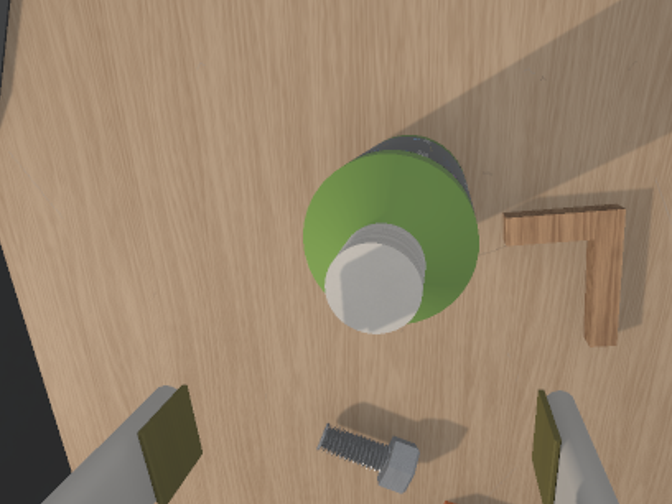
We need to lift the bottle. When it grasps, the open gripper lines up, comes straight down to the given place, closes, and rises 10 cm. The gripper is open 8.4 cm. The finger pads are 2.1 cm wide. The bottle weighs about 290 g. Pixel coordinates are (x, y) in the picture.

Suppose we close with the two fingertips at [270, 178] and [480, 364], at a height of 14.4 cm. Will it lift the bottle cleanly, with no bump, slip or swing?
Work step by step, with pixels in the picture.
Way in: clear.
The fingers overlap it by 0.7 cm from their tips.
Width at the pads: 2.7 cm
Once gripped, the pads press on it head-on.
Weight: about 290 g
Center of mass: [401, 218], 0.2 cm horizontally from the middle of where it's gripped
The pads can hold that.
Answer: Yes
